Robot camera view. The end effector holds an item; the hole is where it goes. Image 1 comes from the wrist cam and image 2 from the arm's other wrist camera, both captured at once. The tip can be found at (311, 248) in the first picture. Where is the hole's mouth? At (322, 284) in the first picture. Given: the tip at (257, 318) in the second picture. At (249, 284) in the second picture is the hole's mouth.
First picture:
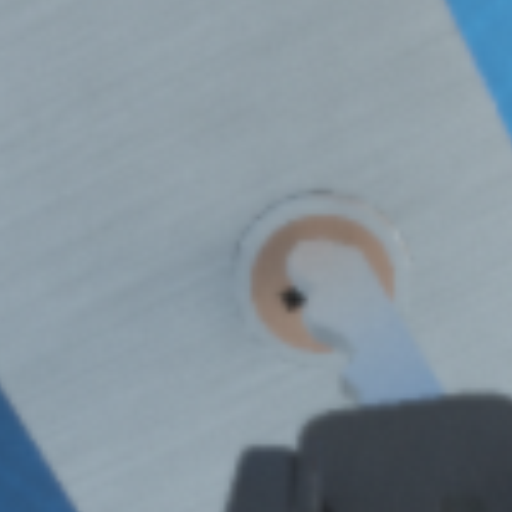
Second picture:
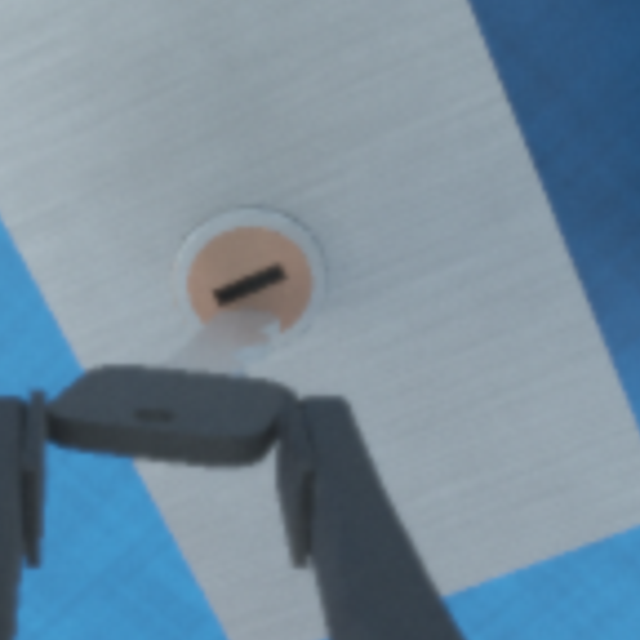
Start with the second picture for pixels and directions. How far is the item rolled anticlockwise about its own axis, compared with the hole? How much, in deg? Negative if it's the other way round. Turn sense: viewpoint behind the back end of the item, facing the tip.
-26

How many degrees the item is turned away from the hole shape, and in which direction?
26° clockwise

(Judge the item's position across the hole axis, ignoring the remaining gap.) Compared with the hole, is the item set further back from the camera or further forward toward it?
Further back

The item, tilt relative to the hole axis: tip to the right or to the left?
right

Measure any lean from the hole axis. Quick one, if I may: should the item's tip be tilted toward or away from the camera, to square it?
Toward
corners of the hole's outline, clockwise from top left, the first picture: (278, 293), (356, 255), (367, 275), (289, 313)
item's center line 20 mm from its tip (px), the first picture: (369, 354)
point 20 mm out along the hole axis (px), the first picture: (328, 357)
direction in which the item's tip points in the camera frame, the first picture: [-0.28, -0.52, 0.80]
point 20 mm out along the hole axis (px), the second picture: (254, 361)
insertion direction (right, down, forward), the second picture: [0.05, -0.43, 0.90]
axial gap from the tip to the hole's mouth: 0.6 mm
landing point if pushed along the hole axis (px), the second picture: (257, 316)
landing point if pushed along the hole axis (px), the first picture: (311, 246)
